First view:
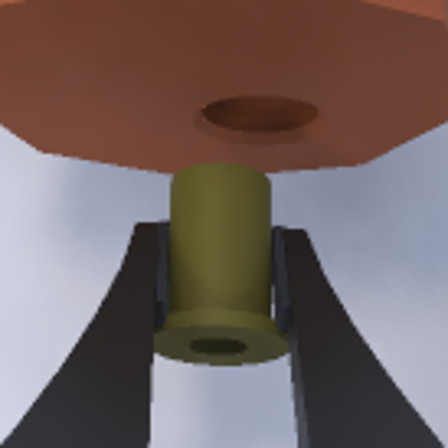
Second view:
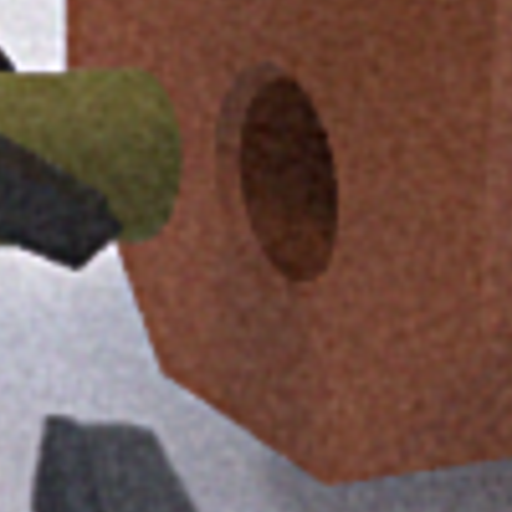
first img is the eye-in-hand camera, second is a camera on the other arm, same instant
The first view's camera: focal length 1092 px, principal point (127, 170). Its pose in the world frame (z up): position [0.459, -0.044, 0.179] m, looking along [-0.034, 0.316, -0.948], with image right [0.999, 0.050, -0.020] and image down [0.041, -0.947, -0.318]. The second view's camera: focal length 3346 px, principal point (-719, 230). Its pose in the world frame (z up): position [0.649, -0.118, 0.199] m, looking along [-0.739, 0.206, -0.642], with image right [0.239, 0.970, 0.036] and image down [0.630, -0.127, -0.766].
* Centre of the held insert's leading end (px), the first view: (220, 184)
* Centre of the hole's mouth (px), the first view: (260, 121)
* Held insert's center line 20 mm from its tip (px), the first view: (218, 325)
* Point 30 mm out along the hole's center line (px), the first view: (257, 336)
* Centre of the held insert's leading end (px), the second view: (135, 155)
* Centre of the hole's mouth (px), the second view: (274, 182)
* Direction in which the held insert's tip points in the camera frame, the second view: [0.96, -0.04, 0.28]
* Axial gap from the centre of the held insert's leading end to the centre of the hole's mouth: 9 mm
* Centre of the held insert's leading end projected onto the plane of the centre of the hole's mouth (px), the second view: (243, 141)
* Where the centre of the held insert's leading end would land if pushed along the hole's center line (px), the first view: (222, 120)
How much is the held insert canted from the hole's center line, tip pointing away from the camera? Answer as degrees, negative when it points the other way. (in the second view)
4
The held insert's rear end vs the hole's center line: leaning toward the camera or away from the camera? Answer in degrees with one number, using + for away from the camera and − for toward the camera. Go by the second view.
-4
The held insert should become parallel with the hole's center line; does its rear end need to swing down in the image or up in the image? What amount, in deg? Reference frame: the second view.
Down, 5°
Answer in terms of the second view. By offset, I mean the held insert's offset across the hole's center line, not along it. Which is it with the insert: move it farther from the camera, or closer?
Move it closer to the camera, 4 mm.
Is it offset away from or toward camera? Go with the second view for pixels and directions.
Away
